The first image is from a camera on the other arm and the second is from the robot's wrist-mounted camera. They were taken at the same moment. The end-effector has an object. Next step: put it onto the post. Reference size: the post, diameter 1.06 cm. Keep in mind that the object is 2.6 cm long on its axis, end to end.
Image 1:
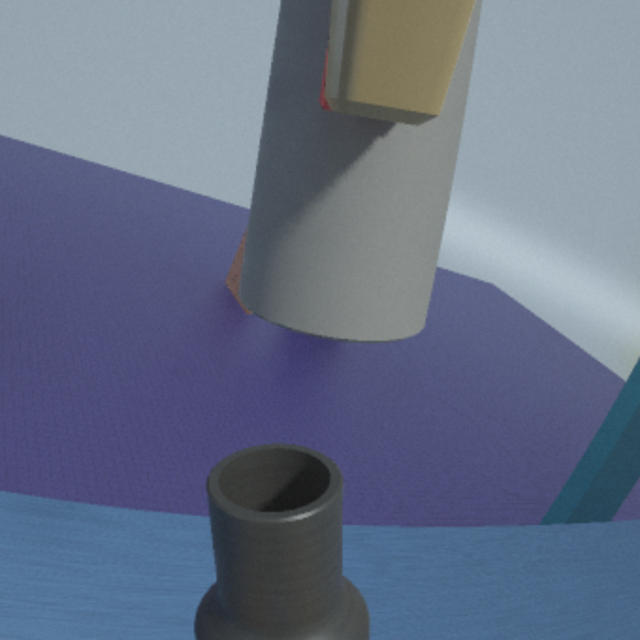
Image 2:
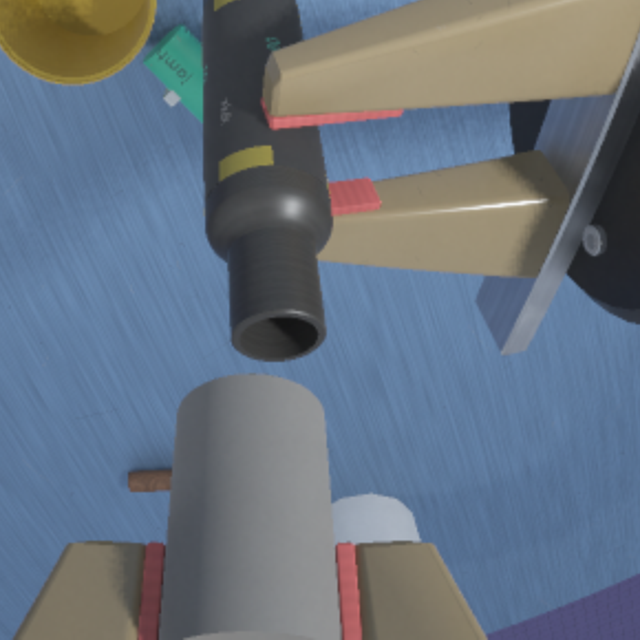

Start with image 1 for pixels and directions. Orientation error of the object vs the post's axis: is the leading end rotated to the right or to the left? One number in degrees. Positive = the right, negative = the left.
-10
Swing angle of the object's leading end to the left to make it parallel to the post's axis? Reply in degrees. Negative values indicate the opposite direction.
-10
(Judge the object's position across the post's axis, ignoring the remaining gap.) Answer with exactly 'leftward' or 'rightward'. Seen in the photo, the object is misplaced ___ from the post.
rightward
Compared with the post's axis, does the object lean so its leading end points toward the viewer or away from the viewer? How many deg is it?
toward, 4°
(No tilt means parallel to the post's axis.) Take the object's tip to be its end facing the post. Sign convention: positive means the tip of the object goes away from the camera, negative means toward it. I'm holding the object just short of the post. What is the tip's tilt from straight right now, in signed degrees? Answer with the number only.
-4
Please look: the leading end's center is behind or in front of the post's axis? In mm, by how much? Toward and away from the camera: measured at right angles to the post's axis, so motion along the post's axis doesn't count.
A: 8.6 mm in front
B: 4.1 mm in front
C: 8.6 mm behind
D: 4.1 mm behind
D
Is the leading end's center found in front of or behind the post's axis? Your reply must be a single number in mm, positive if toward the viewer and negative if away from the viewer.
-4.1
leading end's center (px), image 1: [331, 309]
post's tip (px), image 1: [274, 478]
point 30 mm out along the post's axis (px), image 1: [256, 72]
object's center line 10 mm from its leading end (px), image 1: [353, 177]
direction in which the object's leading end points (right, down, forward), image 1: [-0.15, 0.97, 0.22]
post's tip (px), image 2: [278, 338]
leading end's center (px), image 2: [250, 418]
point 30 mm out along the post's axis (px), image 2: [301, 603]
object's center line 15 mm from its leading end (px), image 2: [250, 552]
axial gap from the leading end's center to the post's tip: 12.3 mm
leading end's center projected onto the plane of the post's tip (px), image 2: [244, 315]
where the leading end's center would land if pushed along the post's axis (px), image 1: [332, 448]
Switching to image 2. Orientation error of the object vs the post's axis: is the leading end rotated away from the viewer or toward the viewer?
away
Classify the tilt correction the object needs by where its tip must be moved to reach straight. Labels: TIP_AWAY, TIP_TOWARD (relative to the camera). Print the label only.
TIP_TOWARD
